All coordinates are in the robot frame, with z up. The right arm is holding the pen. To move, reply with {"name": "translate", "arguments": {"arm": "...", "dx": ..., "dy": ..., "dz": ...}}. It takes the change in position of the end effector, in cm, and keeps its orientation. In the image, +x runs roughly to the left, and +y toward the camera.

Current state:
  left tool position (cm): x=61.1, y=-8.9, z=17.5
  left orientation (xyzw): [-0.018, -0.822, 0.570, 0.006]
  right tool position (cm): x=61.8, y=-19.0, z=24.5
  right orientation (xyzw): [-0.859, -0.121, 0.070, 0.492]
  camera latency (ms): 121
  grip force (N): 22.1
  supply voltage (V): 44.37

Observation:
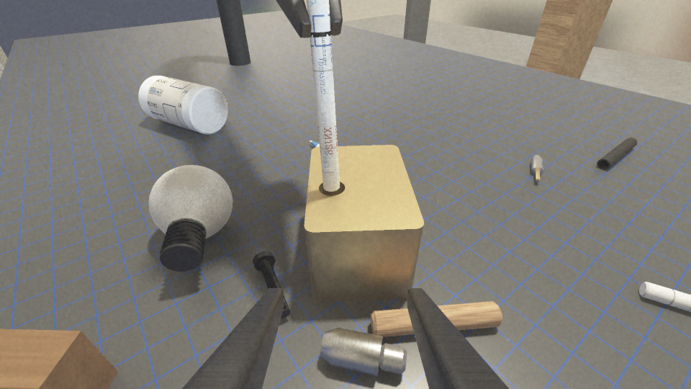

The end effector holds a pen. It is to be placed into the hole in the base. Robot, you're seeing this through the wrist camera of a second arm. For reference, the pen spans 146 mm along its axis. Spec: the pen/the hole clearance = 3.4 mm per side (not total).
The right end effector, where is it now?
x=61.8, y=-19.0, z=24.5
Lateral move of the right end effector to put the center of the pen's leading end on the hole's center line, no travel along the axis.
{"name": "translate", "arguments": {"arm": "right", "dx": 0.0, "dy": -0.4, "dz": 0.0}}
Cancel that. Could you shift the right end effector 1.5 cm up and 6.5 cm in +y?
{"name": "translate", "arguments": {"arm": "right", "dx": 0.0, "dy": 6.5, "dz": 1.5}}
